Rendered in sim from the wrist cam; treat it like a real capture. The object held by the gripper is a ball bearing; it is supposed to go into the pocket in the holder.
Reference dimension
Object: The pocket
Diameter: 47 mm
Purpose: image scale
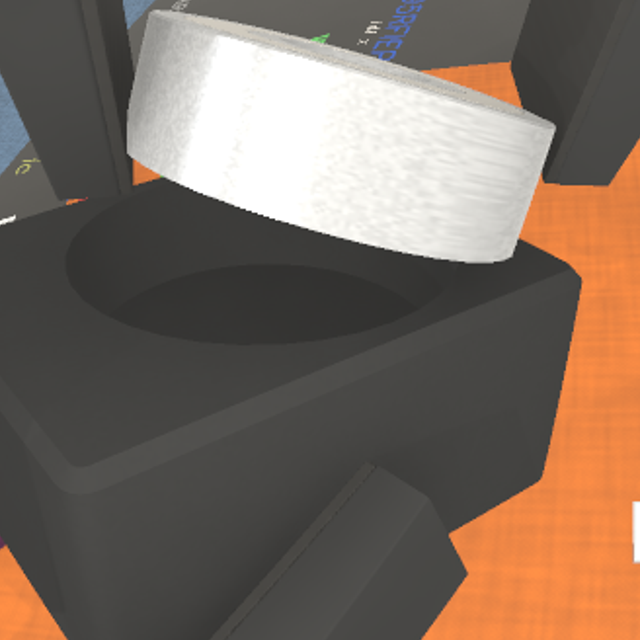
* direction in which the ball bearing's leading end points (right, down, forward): [-0.23, 0.84, 0.50]
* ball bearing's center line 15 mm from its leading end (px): (355, 60)

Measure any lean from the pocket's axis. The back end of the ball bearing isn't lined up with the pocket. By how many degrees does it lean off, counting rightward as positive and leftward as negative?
+16°

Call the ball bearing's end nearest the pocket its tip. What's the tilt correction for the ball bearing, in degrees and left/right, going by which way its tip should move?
16° right
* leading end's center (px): (321, 184)
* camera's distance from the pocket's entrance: 10.9 cm
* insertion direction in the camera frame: [0.06, 0.77, 0.64]
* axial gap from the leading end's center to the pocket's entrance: 8 mm
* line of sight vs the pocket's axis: 64°
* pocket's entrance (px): (261, 241)

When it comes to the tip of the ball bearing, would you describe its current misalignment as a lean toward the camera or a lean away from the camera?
Toward
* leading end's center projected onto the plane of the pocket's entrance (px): (320, 243)
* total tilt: 19°
